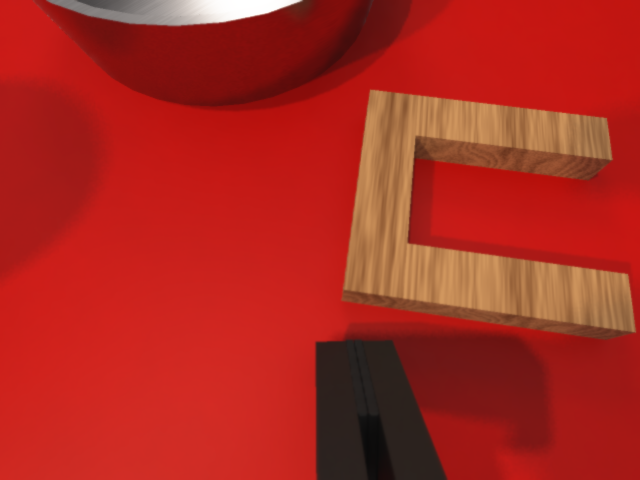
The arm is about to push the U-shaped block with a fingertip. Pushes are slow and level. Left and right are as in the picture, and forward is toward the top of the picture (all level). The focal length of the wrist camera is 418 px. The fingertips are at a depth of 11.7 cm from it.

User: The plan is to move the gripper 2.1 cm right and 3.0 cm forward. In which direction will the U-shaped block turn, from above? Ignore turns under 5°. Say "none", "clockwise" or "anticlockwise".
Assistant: none
